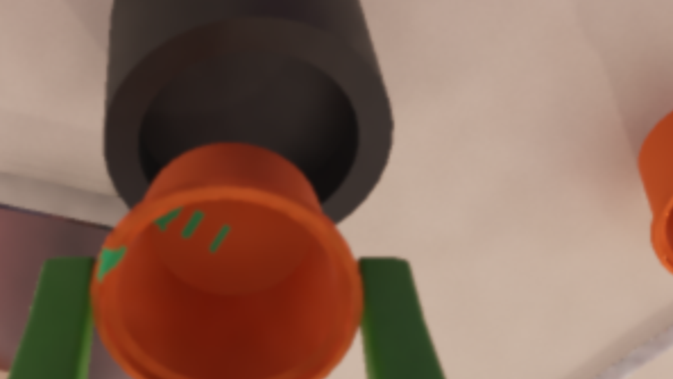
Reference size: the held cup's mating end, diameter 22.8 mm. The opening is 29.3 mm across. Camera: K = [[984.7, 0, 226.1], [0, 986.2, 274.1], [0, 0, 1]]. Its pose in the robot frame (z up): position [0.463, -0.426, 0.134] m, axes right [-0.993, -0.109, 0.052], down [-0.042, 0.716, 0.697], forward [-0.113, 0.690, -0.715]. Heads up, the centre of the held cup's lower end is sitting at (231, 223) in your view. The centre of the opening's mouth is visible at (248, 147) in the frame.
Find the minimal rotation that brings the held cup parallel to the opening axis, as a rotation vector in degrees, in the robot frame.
[-11, -6, 0]
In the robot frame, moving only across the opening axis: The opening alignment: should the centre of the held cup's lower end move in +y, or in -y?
-y
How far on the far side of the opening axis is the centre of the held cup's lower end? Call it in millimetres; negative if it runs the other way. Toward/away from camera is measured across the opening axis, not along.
4.6
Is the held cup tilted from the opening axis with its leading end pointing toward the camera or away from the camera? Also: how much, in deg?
Away, 12°
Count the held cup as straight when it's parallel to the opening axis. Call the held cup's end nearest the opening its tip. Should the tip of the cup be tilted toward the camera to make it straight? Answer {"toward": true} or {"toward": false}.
{"toward": true}
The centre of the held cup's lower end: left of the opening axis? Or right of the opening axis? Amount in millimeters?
Left, 3.2 mm
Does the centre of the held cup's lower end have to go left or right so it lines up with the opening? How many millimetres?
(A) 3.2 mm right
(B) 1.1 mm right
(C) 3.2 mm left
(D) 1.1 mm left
A
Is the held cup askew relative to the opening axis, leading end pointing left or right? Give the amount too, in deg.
Right, 4°
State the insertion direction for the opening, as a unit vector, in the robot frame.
[0.00, 0.00, -1.00]
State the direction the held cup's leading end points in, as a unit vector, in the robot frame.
[-0.11, 0.19, -0.98]
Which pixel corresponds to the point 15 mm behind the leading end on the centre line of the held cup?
(227, 288)
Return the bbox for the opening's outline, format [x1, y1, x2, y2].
[137, 51, 359, 230]
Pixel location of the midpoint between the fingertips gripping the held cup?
(226, 269)
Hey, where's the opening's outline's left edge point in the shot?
(138, 158)
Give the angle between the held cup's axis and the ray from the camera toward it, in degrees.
30°
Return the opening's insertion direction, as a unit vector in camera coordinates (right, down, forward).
[-0.05, -0.70, 0.72]
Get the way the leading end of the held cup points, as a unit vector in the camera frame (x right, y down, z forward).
[0.04, -0.54, 0.84]
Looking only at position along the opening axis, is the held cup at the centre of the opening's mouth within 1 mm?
No
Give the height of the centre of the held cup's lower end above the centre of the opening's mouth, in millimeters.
9.6 mm
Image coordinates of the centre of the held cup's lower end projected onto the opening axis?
(253, 194)
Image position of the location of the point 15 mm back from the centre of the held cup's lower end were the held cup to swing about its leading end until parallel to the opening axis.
(238, 308)
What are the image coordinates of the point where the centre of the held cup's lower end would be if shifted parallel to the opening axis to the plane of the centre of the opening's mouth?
(227, 176)
